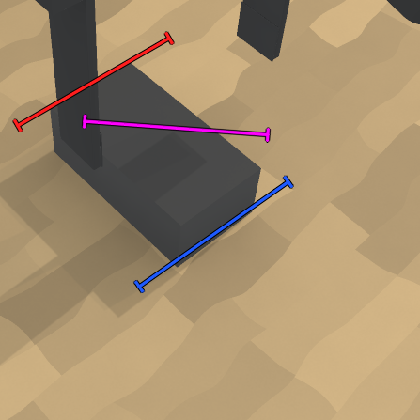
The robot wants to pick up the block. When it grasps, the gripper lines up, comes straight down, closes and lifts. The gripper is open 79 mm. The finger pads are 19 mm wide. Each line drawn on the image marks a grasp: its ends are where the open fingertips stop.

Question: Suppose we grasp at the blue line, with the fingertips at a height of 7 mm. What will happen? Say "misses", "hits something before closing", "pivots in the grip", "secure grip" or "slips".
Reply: secure grip
